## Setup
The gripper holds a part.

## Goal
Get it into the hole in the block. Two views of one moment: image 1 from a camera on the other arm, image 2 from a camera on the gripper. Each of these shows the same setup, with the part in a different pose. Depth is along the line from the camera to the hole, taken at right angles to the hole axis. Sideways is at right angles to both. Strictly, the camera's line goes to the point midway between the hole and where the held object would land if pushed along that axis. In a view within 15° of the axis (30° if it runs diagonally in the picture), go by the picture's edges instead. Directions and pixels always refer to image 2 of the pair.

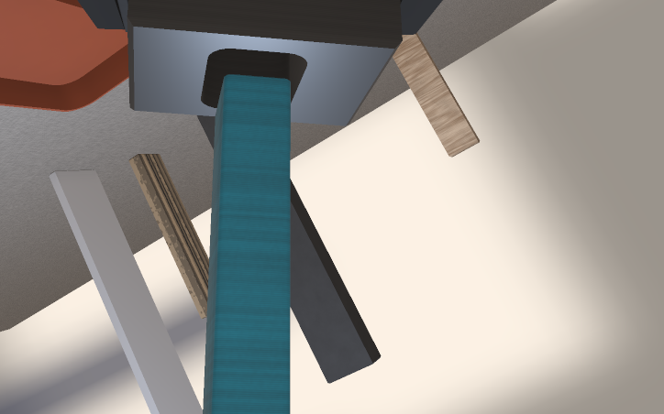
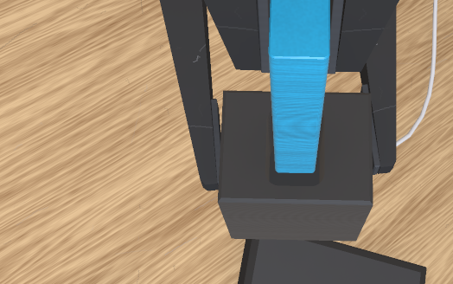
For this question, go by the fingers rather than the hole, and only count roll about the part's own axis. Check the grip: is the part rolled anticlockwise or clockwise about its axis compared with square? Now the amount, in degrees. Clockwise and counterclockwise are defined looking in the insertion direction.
0 deg
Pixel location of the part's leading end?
(295, 142)
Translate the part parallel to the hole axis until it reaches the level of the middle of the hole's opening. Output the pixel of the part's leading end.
(295, 146)
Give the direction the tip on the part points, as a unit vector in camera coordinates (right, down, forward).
[0.01, 0.30, 0.95]

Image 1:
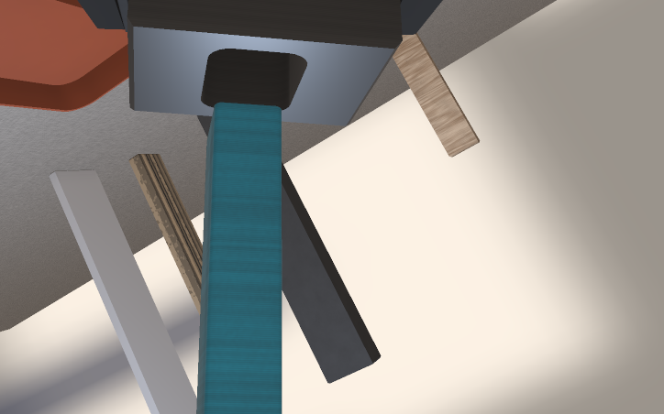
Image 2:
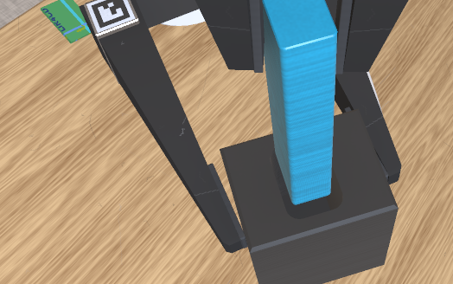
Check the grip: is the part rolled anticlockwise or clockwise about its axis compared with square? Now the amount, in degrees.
18 deg anticlockwise
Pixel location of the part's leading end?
(302, 171)
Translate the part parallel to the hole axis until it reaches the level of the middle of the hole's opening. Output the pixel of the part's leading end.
(303, 182)
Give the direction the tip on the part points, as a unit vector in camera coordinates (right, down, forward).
[0.05, 0.44, 0.90]

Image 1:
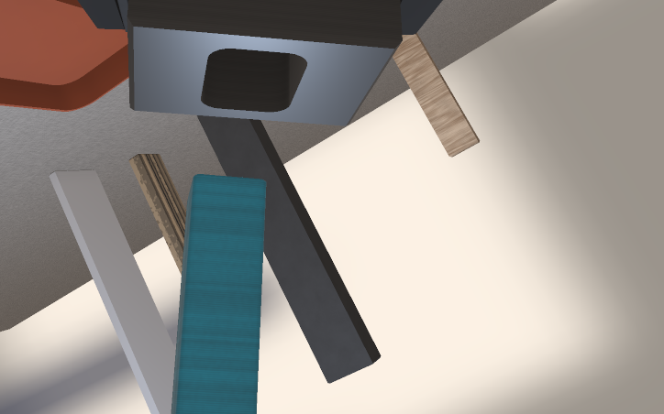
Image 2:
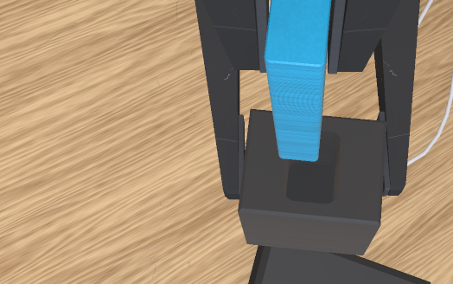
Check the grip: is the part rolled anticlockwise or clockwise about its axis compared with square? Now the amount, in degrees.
5 deg clockwise
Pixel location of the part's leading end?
(301, 129)
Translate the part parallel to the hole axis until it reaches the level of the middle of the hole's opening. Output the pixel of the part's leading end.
(299, 152)
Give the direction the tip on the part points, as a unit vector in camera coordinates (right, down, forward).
[0.04, 0.24, 0.97]

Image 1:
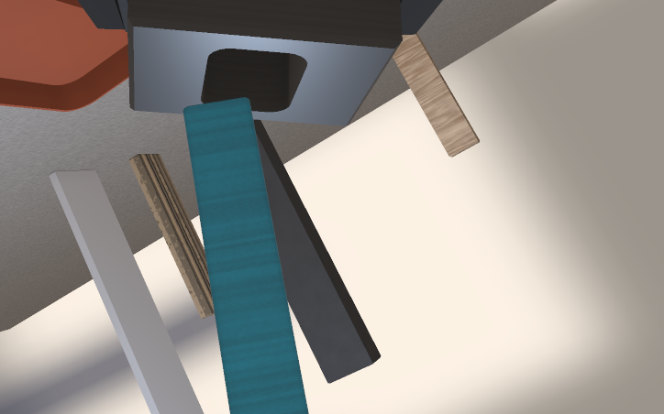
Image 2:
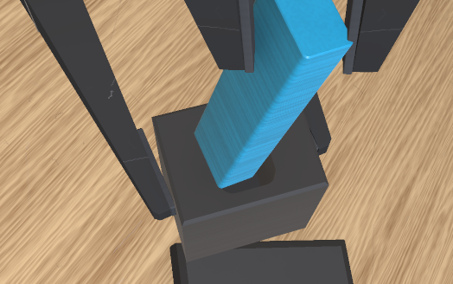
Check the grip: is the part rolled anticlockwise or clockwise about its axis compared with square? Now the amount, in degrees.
27 deg anticlockwise
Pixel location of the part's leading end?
(223, 154)
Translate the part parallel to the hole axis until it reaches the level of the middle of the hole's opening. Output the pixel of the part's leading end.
(223, 162)
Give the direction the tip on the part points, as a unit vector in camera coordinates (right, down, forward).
[-0.28, 0.36, 0.89]

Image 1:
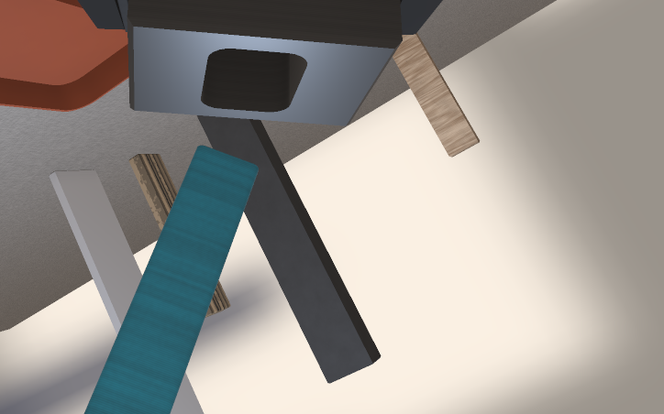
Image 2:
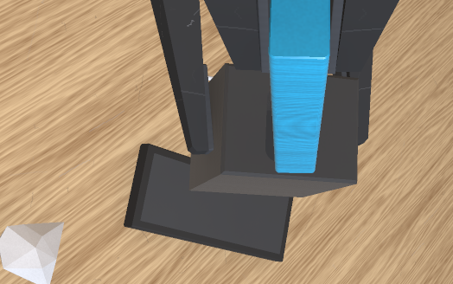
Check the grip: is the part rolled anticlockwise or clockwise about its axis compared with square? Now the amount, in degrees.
0 deg
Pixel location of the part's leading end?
(295, 142)
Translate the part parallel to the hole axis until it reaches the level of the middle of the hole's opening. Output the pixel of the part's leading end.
(279, 150)
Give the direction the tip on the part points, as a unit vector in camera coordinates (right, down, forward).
[0.01, 0.30, 0.95]

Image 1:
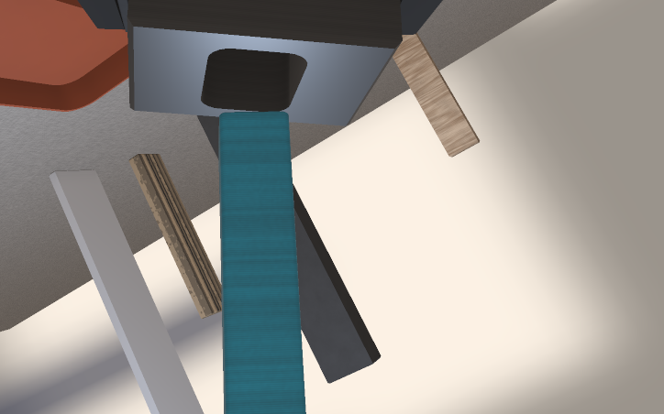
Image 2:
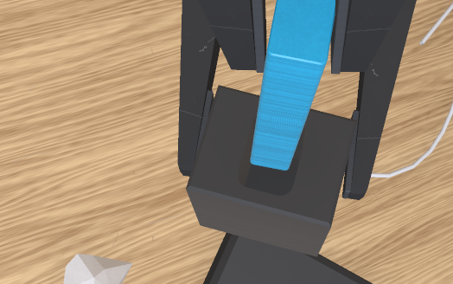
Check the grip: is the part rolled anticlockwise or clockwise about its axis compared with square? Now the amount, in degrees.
9 deg clockwise
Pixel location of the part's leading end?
(274, 137)
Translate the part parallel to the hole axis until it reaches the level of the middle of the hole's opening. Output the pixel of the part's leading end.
(273, 148)
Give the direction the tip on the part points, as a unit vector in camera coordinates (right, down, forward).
[-0.08, 0.28, 0.96]
